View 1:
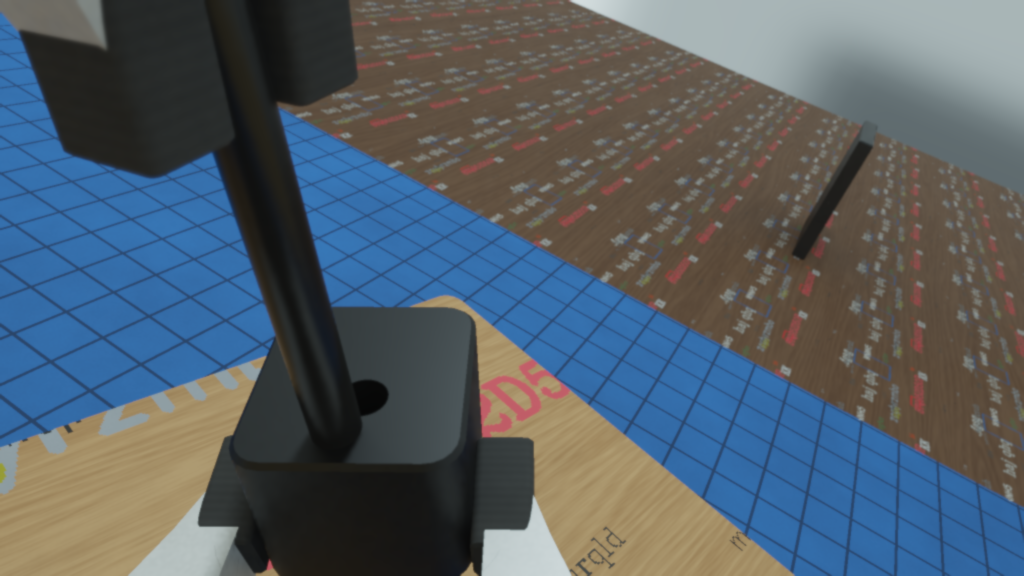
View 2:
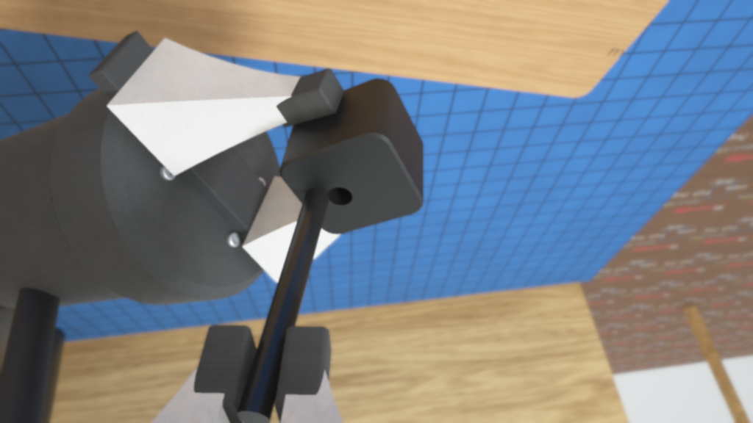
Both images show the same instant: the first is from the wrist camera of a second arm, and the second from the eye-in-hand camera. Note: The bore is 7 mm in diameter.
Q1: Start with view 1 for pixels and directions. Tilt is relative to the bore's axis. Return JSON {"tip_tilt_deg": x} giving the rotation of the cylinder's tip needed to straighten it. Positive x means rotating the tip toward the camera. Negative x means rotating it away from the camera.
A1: {"tip_tilt_deg": 2}
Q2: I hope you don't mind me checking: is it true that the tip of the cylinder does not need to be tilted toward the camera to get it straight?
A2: No
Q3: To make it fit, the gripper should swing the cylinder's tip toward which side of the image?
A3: Left
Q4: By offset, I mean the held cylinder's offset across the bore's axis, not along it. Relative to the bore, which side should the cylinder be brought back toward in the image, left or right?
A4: Right
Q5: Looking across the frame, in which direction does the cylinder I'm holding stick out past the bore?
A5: To the left.
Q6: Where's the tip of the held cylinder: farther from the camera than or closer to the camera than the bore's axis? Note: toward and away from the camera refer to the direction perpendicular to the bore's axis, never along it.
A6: closer
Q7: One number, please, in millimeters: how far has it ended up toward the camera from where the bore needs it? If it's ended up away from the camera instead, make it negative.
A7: +4.8 mm
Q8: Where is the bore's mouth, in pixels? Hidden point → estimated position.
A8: (363, 397)
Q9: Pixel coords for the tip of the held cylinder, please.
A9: (336, 428)
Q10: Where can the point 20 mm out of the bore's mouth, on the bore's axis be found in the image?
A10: (340, 281)
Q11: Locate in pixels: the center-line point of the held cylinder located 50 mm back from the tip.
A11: (223, 59)
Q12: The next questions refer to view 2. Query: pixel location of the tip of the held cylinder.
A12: (317, 197)
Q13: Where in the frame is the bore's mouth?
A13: (340, 196)
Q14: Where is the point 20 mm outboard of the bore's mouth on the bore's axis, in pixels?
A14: (331, 251)
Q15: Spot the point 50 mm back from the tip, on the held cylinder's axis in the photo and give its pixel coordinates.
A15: (270, 359)
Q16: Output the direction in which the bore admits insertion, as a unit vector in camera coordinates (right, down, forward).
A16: [0.06, -0.71, 0.70]
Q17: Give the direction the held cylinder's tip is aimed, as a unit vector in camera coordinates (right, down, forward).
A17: [0.12, -0.71, 0.69]
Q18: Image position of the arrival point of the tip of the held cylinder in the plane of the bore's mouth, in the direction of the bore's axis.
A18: (317, 196)
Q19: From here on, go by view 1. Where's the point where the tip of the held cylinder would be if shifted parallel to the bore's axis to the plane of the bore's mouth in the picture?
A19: (336, 430)
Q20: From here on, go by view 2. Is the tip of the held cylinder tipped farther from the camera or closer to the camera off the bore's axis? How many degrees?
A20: closer, 1°
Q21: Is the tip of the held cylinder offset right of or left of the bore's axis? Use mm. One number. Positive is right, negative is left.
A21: -6.2
